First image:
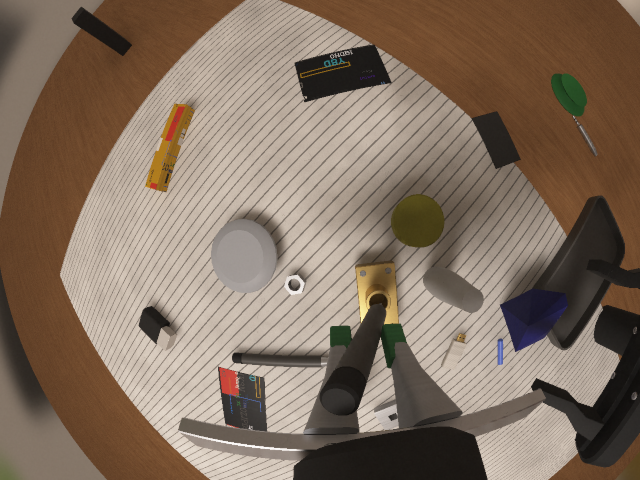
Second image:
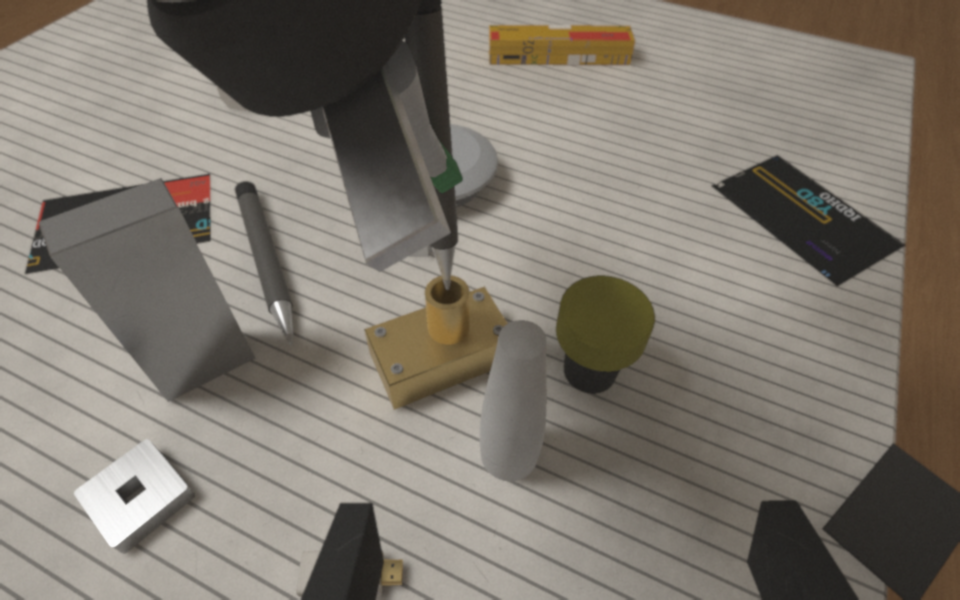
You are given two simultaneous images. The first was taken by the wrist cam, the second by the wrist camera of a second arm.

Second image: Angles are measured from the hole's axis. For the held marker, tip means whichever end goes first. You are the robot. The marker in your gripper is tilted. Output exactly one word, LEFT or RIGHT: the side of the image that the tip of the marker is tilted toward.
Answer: RIGHT
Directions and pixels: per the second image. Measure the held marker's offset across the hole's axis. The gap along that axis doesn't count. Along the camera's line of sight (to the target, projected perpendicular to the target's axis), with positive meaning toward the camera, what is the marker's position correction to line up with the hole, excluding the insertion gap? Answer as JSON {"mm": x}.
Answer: {"mm": -1.2}
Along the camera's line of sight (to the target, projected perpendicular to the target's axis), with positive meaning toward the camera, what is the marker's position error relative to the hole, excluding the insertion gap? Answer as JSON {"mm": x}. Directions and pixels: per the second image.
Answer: {"mm": 1.2}
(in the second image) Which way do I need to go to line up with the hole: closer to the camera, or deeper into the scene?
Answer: Deeper into the scene.
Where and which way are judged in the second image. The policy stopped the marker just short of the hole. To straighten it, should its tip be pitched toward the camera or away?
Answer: Its tip should be pitched away from the camera.
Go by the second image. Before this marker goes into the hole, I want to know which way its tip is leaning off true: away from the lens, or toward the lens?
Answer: Toward the lens
